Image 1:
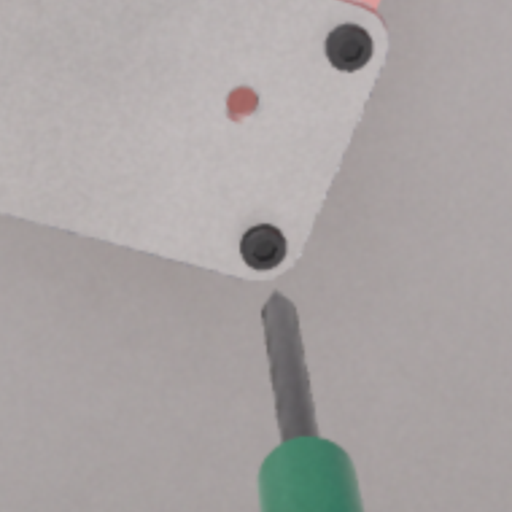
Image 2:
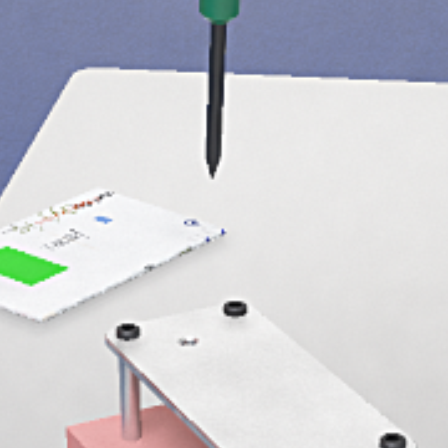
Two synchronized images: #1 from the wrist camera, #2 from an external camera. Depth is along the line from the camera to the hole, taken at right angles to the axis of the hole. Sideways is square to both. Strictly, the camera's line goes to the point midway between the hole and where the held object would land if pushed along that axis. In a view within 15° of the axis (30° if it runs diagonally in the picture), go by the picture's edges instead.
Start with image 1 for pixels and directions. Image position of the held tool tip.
(275, 292)

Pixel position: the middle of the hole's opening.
(243, 104)

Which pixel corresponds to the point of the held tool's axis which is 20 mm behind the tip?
(289, 374)

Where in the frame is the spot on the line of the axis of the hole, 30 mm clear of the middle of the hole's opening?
(294, 209)

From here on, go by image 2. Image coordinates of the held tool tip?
(212, 178)

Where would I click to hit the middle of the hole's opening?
(188, 341)

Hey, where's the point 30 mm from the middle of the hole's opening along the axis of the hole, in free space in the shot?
(186, 222)

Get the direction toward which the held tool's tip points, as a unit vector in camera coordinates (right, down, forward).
[-0.07, 0.80, 0.60]

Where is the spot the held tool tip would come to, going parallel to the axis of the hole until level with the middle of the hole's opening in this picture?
(213, 340)

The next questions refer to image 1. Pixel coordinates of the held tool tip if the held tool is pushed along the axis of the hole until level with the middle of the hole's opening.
(209, 138)

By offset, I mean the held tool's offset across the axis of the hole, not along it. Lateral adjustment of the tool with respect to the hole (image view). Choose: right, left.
Right

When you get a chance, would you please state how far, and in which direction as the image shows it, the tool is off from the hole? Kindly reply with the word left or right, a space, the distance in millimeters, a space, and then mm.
left 5.6 mm

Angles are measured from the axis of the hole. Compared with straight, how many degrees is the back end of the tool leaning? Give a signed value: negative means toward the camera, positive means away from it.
-7°

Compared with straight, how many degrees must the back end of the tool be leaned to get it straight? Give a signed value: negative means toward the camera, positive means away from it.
+7°

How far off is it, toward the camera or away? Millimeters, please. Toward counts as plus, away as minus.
-2.3 mm

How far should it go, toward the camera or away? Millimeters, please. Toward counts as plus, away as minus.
+2.3 mm

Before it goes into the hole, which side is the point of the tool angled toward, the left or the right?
It's angled toward the right.

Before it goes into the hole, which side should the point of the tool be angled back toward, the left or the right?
It should be angled back toward the left.

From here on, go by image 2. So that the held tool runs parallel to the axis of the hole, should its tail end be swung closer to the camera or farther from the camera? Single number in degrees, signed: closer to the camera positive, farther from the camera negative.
-9
